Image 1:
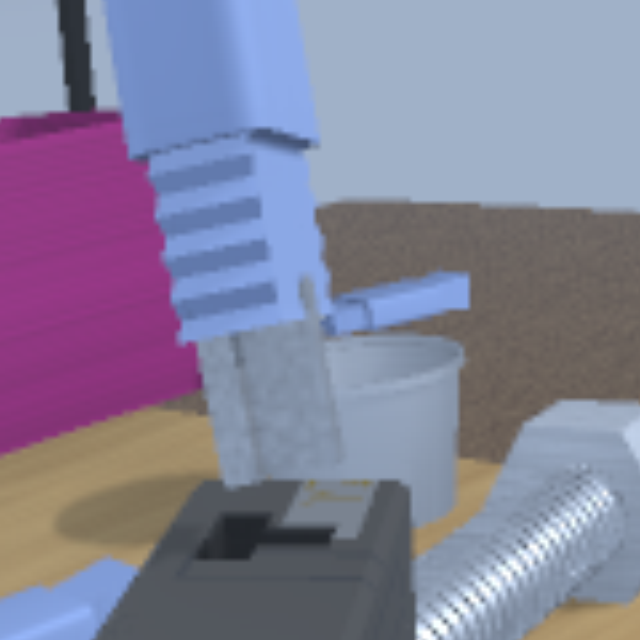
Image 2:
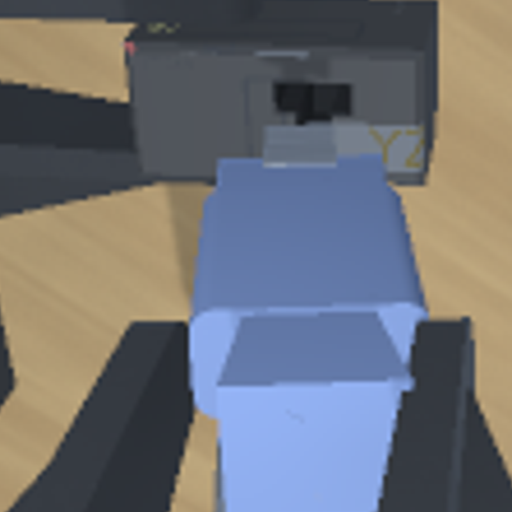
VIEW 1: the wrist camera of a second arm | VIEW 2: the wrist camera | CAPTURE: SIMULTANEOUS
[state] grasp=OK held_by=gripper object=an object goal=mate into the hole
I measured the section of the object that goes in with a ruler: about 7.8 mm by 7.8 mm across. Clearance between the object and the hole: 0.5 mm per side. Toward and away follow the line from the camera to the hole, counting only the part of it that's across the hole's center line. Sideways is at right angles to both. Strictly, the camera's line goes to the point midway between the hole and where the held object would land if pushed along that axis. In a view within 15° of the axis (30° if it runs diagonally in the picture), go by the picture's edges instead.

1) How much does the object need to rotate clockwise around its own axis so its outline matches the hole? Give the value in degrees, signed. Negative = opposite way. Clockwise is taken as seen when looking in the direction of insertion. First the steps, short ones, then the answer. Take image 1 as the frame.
Across its leading end, its midline runs from [238, 481] to [342, 462]
Matched to the hole, that would run from [238, 481] to [343, 462]
So it's rolled about 1° clockwise
=> -1
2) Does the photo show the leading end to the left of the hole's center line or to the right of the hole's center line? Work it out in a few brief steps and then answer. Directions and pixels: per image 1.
Leading end at [290, 471], hole at [269, 535]
Gap along the axis ≈ 5.3 mm
Pushed straight in, it lands at [294, 540]
Its miss has a component of 24.7 px to the right
Scale that way ≈ 13.63 px/mm
Offset = 24.7 / 13.63 = 1.8 mm
=> Right
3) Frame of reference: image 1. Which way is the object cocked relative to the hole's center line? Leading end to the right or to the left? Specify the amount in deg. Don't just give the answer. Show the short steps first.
Leading end at [290, 471]
30 mm back along its center line: [215, 60]
If it were straight, that would be at [270, 49]
The difference has a component of 56.8 px to the left
At about 14.52 px/mm, that's 56.8 / 14.52 = 3.9 mm
Its rear end leans asin(3.9 / 30) = 7° that way, so its leading end points to the right
=> Right, 7 degrees
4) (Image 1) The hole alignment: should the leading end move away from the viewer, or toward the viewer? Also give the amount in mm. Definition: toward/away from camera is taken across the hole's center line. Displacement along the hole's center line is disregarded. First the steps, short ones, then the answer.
Image 1: leading end at [290, 471], hole at [269, 535]
Image 2: leading end at [299, 156], hole at [313, 119]
Let g be the gap along the axis, d the offset away from image 1's camera, and s the offset to the right in image 1
s ≈ 1.8 mm
In image 1 it looks 4.4 mm out along the axis: 0.93 g + 0.36 d = 4.4
In image 2 it looks -0.1 mm across the axis (right is positive): 0.85 d + 0.53 s = -0.1
Solving: g = 5.2 mm, d = -1.2 mm
=> Away, 1.2 mm
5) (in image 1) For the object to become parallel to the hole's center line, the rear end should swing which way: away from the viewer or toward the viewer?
Toward
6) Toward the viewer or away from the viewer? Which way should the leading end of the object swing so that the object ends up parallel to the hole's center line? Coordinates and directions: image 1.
Away
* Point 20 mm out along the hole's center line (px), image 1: [253, 267]
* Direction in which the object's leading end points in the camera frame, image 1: [0.17, 0.96, 0.23]
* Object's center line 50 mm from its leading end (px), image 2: [310, 356]
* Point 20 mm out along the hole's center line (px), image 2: [282, 208]
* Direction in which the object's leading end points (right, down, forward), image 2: [-0.23, -0.39, 0.89]
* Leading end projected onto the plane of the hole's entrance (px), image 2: [307, 134]
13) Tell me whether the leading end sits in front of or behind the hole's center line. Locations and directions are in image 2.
Behind
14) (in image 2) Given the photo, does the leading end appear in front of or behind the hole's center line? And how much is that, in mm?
Behind, 2.2 mm
